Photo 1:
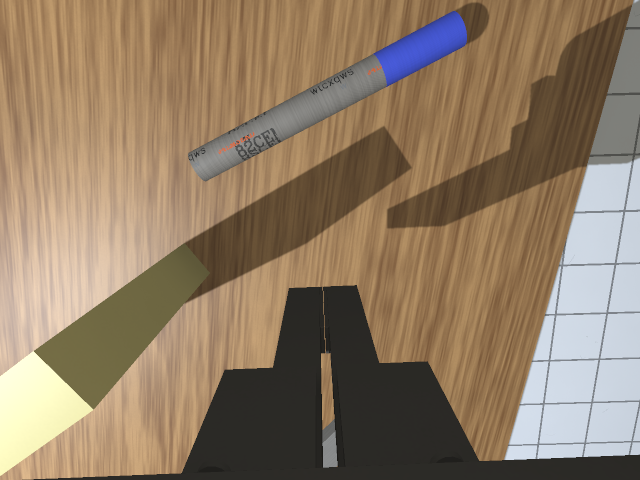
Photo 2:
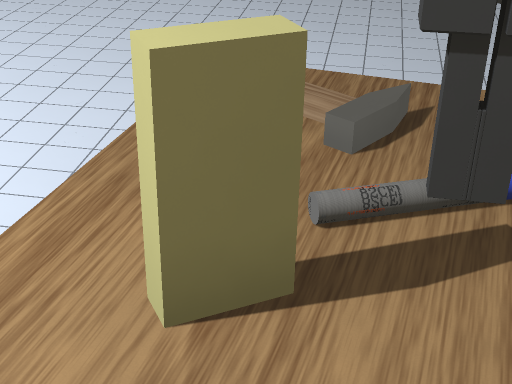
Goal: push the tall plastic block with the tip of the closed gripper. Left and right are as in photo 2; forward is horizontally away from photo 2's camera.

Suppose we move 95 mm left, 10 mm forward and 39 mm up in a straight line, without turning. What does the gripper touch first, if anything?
The tall plastic block
